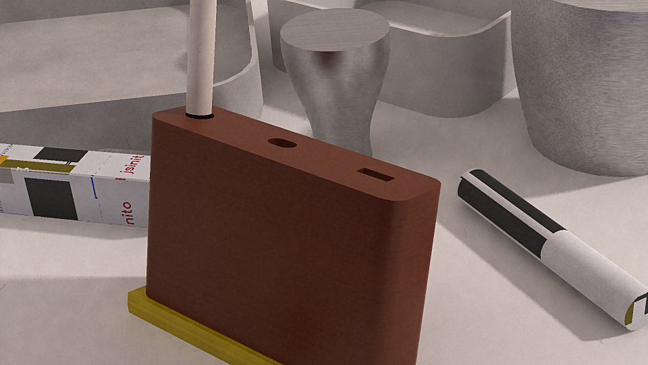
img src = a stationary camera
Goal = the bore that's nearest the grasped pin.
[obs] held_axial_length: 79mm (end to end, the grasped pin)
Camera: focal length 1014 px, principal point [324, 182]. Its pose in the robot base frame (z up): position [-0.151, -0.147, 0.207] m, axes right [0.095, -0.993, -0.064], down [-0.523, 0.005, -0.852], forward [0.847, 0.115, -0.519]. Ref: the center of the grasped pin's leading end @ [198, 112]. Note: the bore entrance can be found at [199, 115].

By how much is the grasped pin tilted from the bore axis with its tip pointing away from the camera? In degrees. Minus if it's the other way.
-4
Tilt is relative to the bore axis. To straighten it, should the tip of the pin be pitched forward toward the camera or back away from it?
The tip should be pitched back away from the camera.
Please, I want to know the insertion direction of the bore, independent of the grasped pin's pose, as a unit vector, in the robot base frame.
[-0.21, 0.14, -0.97]
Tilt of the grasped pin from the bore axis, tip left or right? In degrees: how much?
Right, 1 degree
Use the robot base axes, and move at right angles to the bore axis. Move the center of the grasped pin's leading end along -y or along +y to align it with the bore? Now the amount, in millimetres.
-y, 0.8 mm
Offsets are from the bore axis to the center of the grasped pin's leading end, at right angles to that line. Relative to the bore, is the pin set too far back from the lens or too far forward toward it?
Too far back from the lens, 1.7 mm.
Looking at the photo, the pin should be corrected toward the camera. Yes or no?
Yes
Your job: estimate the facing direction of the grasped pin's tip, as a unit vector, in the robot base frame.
[-0.27, 0.11, -0.96]
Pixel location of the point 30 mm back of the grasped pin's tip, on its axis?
[202, 16]
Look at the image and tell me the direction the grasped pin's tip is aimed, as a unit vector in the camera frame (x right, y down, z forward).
[-0.08, 0.96, 0.28]
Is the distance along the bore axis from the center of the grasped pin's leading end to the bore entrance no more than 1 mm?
Yes
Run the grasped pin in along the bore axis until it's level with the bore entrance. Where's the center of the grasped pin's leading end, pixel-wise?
[198, 113]
